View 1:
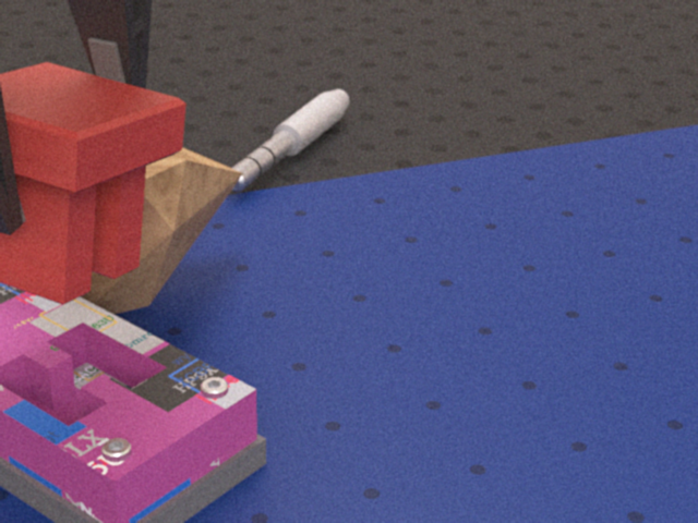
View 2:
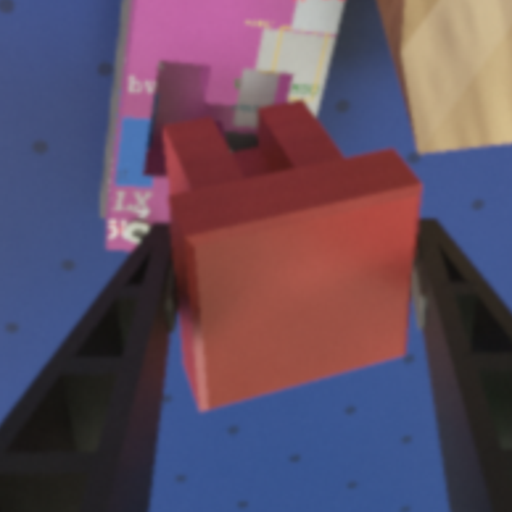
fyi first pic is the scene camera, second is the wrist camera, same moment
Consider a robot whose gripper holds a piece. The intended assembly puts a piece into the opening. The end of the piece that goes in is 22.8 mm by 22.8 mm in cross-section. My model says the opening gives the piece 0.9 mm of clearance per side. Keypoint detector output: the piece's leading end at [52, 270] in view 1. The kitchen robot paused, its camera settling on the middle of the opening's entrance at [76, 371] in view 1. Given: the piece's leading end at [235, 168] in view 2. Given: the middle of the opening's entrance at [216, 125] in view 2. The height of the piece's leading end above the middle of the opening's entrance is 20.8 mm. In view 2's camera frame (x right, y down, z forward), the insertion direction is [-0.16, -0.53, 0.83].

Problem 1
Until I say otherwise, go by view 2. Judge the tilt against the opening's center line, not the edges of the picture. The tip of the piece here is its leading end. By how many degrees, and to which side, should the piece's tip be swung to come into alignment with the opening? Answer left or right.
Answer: 10 degrees, right

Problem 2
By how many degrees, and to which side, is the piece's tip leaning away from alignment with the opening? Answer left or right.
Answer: 10 degrees, left

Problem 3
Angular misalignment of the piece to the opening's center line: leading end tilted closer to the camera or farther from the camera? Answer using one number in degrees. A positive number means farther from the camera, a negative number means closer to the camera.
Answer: -3

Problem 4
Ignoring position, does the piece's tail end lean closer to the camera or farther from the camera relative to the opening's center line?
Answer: Farther

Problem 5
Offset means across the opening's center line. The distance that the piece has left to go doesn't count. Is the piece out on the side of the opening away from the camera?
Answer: No

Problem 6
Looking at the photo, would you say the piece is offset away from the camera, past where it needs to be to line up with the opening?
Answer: No

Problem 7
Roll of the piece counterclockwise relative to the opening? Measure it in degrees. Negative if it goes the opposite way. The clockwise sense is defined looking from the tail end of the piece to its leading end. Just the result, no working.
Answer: 12

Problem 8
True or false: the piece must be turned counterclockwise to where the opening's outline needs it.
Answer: False
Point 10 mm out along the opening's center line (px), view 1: [71, 327]
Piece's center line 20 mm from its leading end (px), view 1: [57, 168]
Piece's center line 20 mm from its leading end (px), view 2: [275, 243]
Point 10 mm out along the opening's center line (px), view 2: [222, 154]
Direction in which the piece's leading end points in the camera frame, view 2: [-0.33, -0.53, 0.78]
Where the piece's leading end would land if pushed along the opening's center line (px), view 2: [221, 106]
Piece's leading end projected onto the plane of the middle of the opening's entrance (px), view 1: [62, 362]
